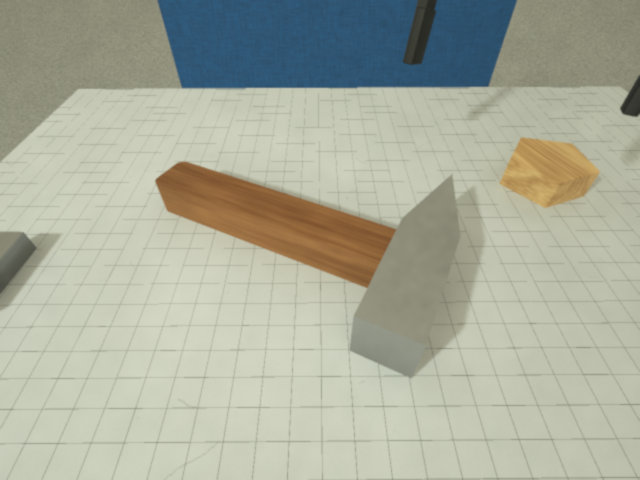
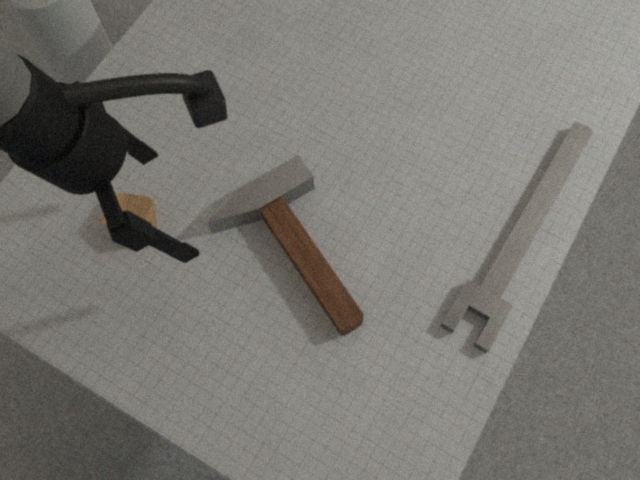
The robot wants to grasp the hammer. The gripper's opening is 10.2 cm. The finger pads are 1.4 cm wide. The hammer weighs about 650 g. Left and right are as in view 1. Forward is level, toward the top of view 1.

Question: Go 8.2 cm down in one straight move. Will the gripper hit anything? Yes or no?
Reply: Yes
